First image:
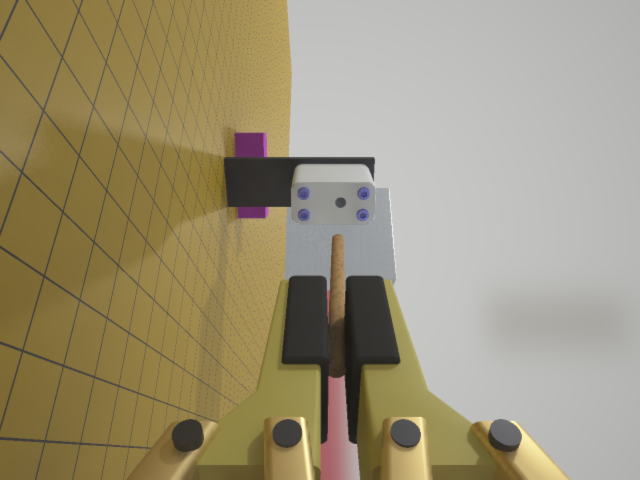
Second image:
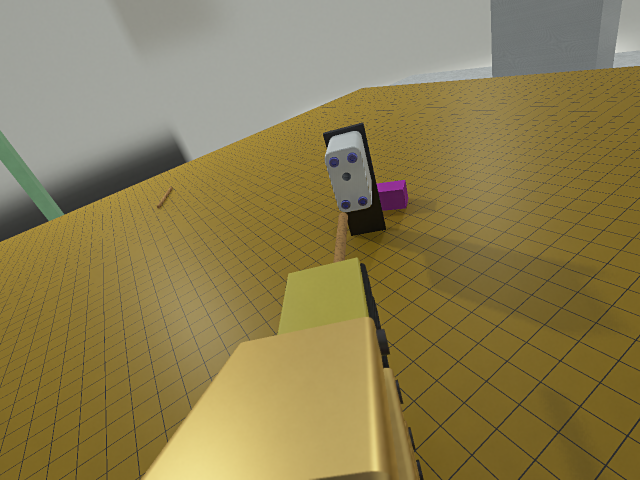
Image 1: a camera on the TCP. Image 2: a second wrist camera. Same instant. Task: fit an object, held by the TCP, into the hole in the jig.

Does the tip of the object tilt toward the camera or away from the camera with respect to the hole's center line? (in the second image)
Toward
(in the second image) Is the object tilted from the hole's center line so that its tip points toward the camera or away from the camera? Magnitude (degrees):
Toward, 3 degrees
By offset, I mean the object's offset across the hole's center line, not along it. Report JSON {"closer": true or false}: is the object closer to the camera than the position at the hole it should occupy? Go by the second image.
{"closer": false}
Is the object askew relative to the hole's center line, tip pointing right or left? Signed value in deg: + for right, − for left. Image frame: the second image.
-1
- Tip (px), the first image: (337, 239)
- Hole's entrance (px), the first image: (340, 202)
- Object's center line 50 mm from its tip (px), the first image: (336, 321)
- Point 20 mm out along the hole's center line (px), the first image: (342, 219)
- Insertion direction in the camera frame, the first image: [0.00, -0.41, 0.91]
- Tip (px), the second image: (343, 216)
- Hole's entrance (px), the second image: (346, 176)
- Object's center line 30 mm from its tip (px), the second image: (339, 258)
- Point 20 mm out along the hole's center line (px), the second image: (344, 192)
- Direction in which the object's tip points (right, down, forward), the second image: [0.10, -0.58, 0.81]
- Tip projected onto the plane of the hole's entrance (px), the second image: (347, 181)
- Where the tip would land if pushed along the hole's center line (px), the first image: (334, 202)
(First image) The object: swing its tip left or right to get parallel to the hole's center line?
Left
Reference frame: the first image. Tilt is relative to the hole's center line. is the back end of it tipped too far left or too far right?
left
